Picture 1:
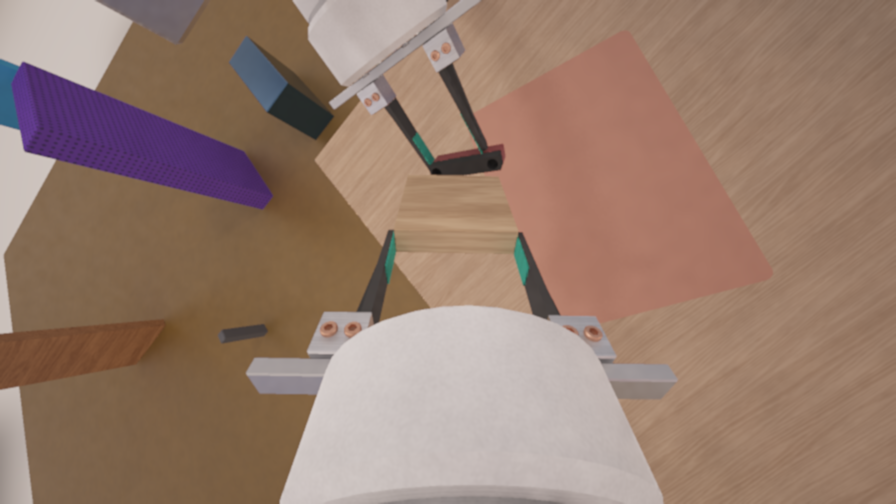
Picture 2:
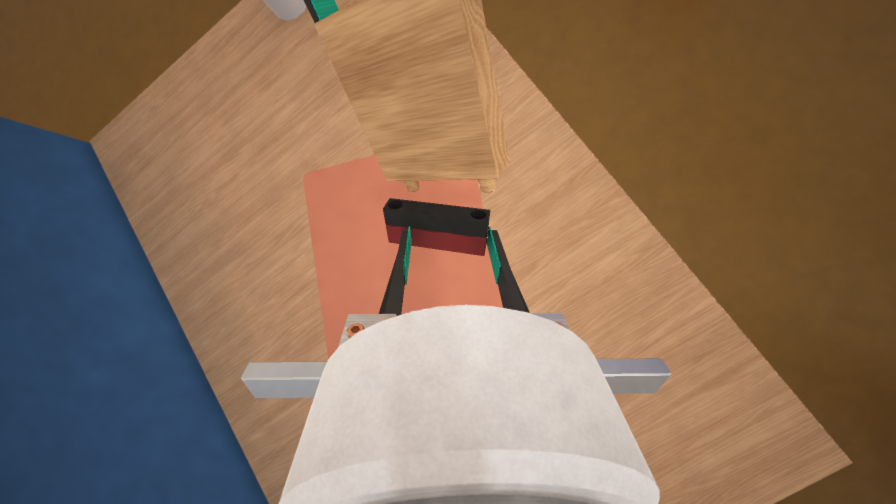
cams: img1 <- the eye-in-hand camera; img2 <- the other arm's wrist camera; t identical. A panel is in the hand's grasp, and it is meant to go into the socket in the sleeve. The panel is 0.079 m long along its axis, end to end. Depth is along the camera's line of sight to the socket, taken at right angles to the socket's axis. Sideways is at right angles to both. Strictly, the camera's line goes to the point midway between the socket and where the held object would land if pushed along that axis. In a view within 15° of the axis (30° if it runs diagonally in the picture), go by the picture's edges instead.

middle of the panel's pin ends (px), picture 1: (452, 179)
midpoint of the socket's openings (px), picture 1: (463, 168)
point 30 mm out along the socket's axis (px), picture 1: (452, 188)
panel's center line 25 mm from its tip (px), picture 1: (453, 195)
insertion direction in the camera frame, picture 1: [0.29, -0.62, 0.73]
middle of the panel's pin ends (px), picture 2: (448, 189)
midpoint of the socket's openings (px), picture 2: (436, 209)
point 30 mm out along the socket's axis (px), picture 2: (434, 155)
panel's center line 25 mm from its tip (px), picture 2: (432, 141)
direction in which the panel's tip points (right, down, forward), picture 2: [0.30, 0.76, 0.58]
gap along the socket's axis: 11.5 mm
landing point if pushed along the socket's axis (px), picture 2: (448, 208)
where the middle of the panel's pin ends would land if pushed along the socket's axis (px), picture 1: (456, 172)
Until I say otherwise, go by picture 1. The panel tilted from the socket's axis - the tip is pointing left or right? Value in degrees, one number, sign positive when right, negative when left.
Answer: -13
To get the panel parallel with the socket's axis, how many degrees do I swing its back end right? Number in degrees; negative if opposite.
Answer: -13
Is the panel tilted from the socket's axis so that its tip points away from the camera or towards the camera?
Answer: away
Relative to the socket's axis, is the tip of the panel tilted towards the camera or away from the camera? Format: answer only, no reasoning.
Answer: away
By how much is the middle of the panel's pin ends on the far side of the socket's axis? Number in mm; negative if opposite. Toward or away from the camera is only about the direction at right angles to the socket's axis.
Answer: +5.8
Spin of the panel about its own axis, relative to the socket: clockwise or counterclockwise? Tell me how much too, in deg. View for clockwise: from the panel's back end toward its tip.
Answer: clockwise, 17 degrees
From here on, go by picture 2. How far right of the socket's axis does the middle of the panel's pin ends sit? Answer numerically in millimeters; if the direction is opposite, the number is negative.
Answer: +6.4
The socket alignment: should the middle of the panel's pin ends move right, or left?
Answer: left
